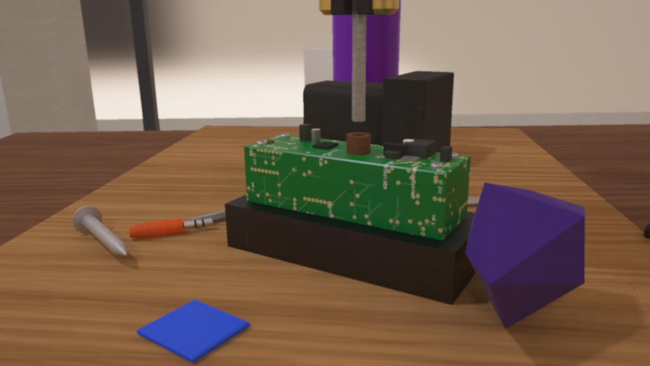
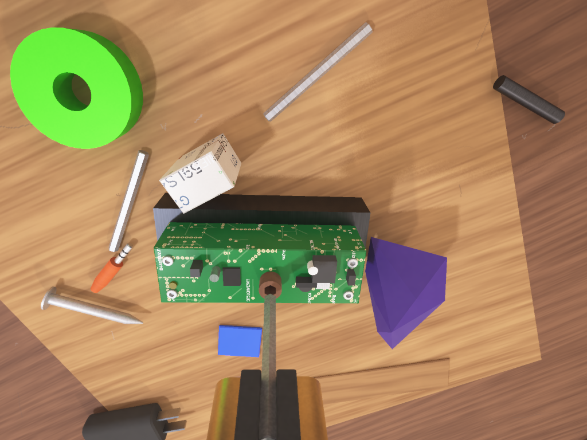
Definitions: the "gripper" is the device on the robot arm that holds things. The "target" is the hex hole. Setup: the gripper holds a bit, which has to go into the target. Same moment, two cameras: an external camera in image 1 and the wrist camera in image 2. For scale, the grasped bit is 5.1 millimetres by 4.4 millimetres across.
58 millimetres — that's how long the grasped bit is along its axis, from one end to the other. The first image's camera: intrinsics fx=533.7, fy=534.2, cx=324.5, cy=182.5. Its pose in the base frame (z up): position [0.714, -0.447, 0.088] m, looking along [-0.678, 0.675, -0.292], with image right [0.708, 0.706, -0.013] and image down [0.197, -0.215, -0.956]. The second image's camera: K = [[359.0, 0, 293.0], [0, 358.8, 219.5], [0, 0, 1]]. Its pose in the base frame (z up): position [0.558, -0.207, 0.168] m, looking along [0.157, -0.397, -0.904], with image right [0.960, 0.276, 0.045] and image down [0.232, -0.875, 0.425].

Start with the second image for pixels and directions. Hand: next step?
It's lined up and straight, so slide it straight in.
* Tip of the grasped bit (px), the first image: (358,121)
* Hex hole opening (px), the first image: (358,134)
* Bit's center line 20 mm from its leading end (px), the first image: (358,68)
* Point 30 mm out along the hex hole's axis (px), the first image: (358,55)
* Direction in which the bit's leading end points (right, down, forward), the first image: [0.01, 0.96, 0.29]
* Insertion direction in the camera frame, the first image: [0.01, 0.96, 0.29]
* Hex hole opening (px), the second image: (270,290)
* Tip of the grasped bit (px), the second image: (270,298)
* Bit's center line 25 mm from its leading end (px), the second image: (269,344)
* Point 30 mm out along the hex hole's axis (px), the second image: (269,344)
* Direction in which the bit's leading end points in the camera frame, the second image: [-0.05, -0.43, 0.90]
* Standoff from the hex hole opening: 5.2 mm
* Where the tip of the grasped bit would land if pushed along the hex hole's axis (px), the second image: (270,290)
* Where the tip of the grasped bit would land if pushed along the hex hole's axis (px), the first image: (358,134)
